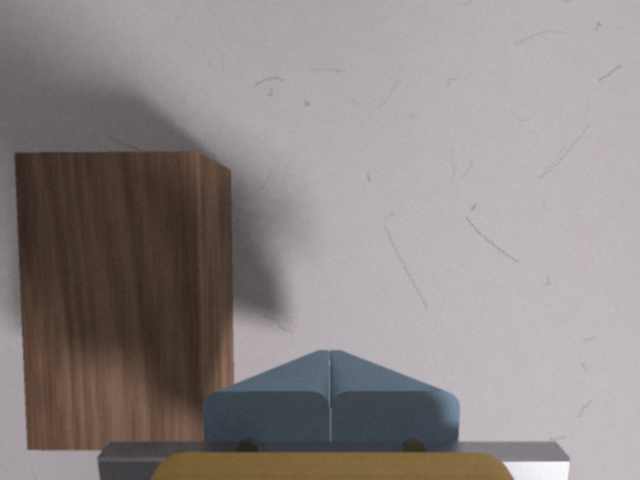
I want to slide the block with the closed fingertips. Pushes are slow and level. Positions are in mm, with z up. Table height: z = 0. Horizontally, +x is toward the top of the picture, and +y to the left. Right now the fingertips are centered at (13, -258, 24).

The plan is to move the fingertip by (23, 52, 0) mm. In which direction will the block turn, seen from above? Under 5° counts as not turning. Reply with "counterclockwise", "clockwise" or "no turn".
no turn

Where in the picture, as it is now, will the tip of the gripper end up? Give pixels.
(179, 305)

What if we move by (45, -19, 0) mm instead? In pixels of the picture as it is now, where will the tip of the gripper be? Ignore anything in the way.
(386, 241)

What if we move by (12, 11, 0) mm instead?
(298, 337)

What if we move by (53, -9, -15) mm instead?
(352, 218)

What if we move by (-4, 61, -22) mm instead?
(179, 358)
